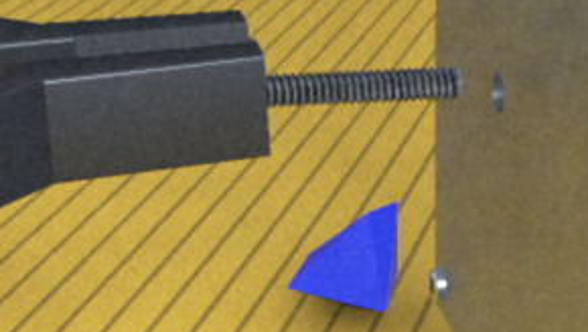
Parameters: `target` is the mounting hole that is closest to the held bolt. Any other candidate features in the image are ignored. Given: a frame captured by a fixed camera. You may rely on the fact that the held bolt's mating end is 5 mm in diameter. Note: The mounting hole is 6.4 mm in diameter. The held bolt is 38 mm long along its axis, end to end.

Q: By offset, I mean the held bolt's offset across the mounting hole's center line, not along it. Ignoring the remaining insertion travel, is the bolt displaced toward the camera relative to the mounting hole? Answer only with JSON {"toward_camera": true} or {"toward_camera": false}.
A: {"toward_camera": true}

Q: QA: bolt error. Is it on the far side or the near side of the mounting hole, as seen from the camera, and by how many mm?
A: Near side, 3 mm

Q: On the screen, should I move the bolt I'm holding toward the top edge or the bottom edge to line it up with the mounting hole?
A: bottom

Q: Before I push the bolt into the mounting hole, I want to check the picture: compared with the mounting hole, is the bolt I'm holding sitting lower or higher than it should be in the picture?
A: higher

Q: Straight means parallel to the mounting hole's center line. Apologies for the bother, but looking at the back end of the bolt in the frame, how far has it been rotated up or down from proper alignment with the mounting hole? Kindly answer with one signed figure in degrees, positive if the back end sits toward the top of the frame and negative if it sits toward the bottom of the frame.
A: +2°
